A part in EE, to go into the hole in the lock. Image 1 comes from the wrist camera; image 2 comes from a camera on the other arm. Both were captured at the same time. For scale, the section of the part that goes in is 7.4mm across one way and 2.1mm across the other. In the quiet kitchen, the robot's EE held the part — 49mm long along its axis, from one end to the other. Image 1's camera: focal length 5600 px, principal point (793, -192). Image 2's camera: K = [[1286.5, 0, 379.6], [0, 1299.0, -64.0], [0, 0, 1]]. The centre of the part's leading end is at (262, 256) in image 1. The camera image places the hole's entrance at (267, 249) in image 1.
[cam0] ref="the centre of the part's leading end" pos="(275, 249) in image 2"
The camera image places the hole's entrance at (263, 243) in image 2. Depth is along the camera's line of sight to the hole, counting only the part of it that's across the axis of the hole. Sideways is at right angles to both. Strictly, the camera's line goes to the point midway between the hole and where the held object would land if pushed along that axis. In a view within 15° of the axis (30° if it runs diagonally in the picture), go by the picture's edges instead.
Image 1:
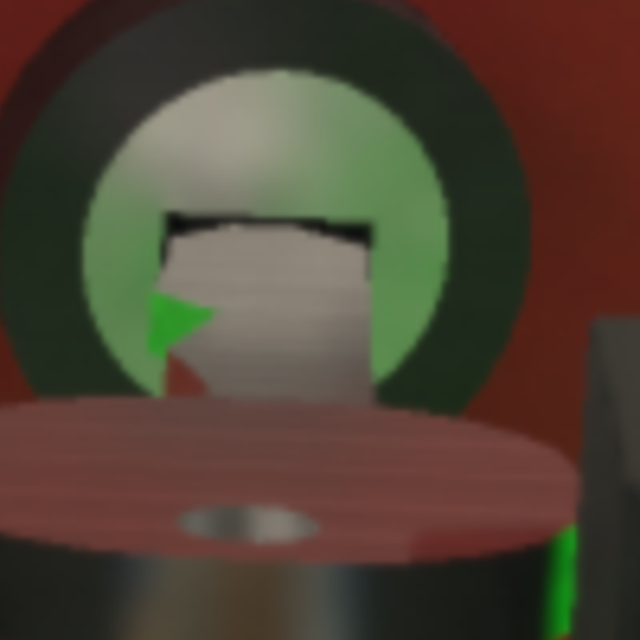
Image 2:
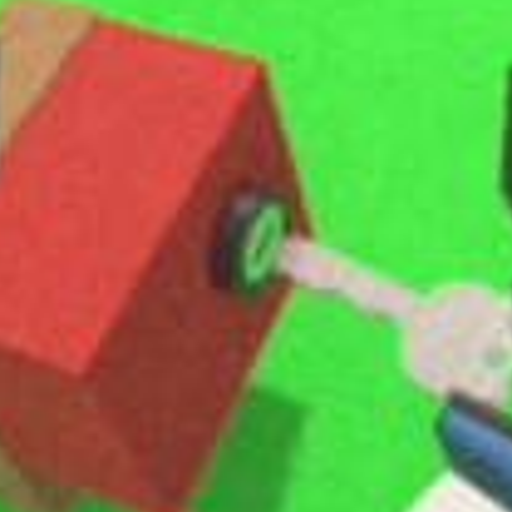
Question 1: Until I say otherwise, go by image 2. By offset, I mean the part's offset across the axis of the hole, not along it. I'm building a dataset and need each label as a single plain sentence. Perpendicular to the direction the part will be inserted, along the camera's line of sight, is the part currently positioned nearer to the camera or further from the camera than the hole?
It is positioned nearer to the camera.
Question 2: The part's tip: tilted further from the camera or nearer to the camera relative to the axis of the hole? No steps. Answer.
Further
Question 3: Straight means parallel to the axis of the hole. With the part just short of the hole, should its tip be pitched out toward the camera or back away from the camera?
Out toward the camera
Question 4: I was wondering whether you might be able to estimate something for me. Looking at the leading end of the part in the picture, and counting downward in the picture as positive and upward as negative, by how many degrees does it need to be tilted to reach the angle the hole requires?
+7.4°
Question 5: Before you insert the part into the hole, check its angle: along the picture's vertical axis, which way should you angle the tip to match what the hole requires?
Down
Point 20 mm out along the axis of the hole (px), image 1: (364, 417)
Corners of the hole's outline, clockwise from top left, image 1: (164, 211), (375, 221), (368, 287), (157, 278)
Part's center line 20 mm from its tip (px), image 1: (255, 380)
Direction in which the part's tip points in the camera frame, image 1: [-0.08, -0.12, 0.99]
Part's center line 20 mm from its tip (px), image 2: (368, 296)
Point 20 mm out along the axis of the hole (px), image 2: (366, 276)
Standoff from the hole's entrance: 3 mm
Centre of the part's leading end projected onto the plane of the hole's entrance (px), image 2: (261, 245)
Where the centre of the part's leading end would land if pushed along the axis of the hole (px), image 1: (250, 235)
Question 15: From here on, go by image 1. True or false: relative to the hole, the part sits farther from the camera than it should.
False
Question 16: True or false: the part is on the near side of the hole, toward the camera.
True
